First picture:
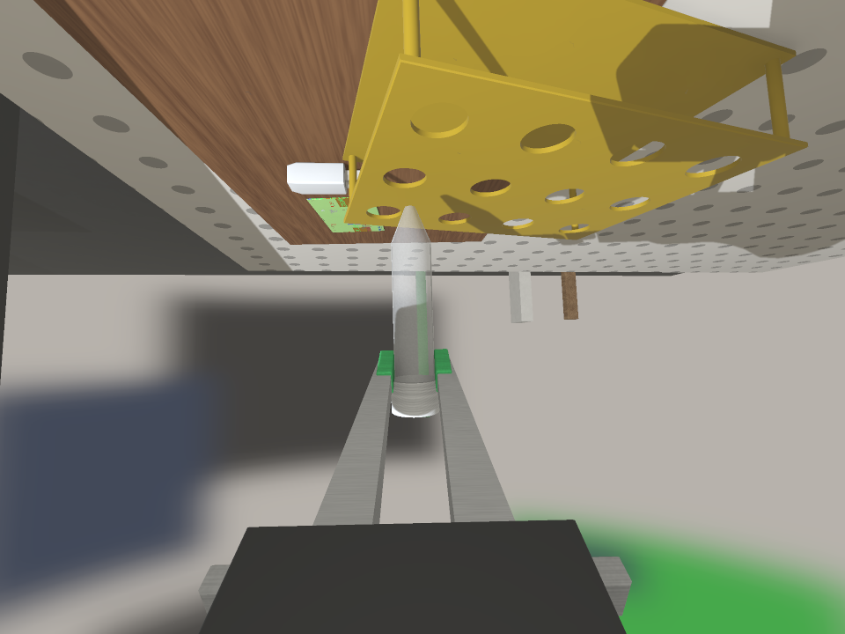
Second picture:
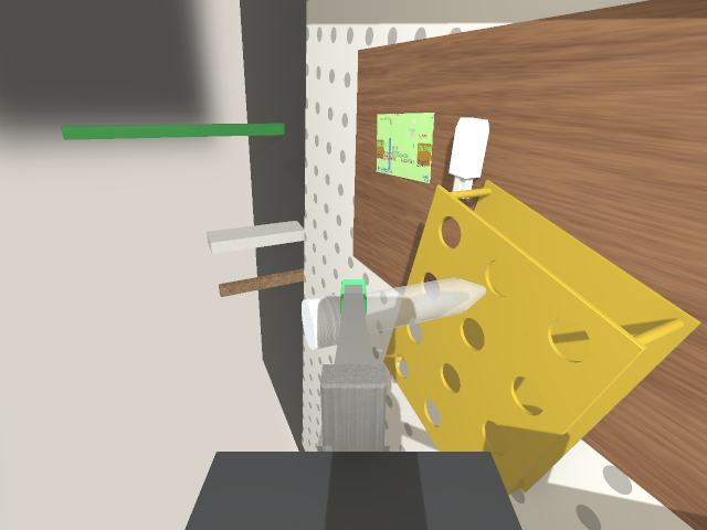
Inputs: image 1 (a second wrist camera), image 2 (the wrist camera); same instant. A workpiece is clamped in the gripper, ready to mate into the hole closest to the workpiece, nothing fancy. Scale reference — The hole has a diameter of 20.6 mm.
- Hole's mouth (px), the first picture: (404, 178)
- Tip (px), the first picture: (409, 207)
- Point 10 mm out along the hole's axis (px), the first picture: (405, 199)
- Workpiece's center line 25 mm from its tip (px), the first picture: (411, 261)
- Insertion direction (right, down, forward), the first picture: [-0.03, -1.00, 0.09]
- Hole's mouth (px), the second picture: (499, 278)
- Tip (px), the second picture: (483, 290)
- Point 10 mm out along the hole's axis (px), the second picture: (486, 281)
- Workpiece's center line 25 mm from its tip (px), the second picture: (442, 298)
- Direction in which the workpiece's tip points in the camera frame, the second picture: [0.93, -0.14, 0.34]
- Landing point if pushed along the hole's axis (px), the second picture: (504, 284)
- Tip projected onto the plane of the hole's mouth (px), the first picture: (409, 174)
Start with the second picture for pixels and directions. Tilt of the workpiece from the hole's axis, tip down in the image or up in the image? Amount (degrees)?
3 degrees down
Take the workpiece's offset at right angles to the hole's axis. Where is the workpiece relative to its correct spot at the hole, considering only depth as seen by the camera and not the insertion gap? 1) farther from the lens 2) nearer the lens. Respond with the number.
2
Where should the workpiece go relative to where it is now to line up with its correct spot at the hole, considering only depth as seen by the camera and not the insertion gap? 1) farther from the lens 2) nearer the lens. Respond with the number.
1
